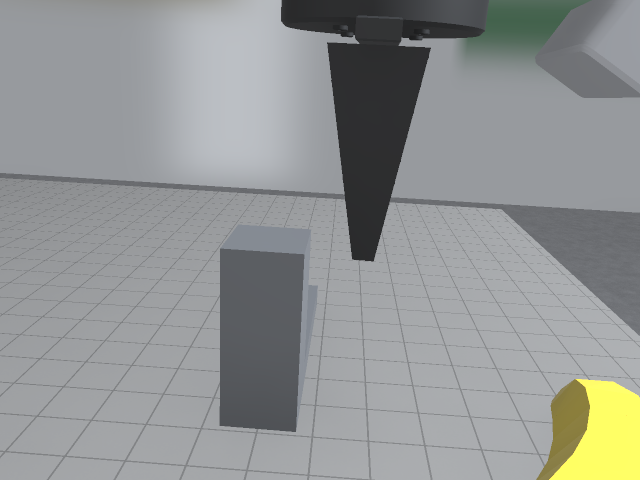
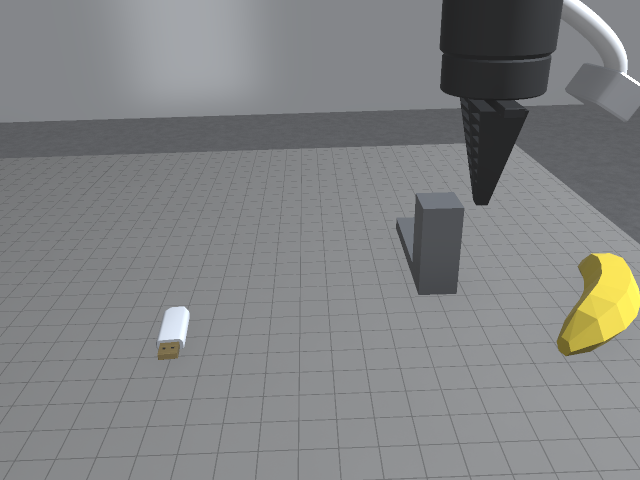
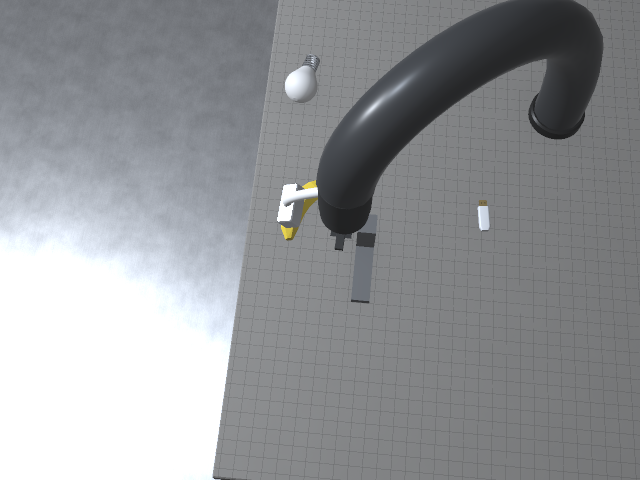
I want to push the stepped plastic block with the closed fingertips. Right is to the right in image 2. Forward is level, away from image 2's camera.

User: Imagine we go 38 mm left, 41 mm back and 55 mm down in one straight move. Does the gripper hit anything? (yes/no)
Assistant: yes
